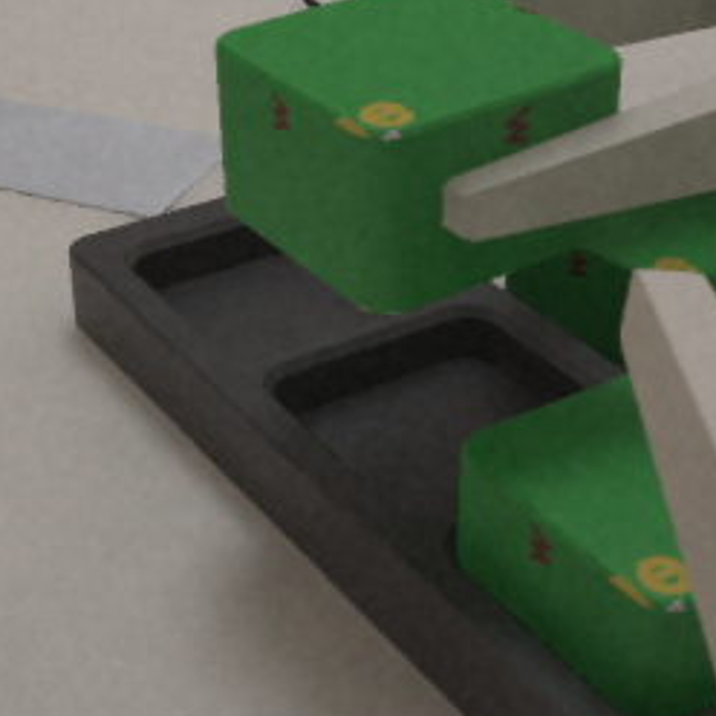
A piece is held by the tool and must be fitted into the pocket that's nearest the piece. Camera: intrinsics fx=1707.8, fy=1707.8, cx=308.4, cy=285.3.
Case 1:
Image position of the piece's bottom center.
[414, 217]
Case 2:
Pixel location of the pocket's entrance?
[448, 398]
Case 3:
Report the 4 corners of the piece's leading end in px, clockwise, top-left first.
[218, 203], [442, 130], [620, 231], [380, 322]
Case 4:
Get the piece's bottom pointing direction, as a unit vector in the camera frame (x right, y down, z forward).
[0.03, 0.86, 0.51]
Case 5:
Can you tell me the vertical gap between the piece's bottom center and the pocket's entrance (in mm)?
42.4 mm
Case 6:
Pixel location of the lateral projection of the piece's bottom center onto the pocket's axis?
[455, 201]
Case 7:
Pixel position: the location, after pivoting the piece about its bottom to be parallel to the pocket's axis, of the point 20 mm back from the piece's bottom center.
[416, 112]
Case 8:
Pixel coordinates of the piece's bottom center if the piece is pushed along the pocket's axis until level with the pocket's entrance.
[410, 416]
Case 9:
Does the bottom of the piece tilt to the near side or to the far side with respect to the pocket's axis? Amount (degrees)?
far side, 0.9°
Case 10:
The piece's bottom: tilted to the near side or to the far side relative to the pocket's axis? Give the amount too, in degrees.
far side, 0.9°
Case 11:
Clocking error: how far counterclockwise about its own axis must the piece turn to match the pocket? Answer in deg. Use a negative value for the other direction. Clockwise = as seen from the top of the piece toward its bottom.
-1.3
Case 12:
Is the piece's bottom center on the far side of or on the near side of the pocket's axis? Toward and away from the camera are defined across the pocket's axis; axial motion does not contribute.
near side
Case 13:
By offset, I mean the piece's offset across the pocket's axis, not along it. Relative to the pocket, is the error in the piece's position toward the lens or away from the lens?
Toward the lens
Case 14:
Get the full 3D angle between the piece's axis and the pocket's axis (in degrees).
1.5°
